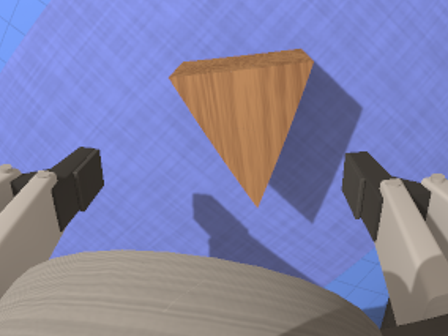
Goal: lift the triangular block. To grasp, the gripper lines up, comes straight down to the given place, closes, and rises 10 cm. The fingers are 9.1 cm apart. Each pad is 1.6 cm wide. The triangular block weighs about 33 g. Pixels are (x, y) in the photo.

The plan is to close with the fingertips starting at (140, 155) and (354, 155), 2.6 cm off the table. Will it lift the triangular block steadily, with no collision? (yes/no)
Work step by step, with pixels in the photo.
Way in: clear.
The fingers overlap it by 0.8 cm from their tips.
Width at the pads: 2.4 cm
Once gripped, the pads press on it about 25° from head-on.
Weight: about 33 g
Center of mass: (246, 107), 2.0 cm horizontally from the middle of where it's gripped
The pads can hold that.
Answer: yes
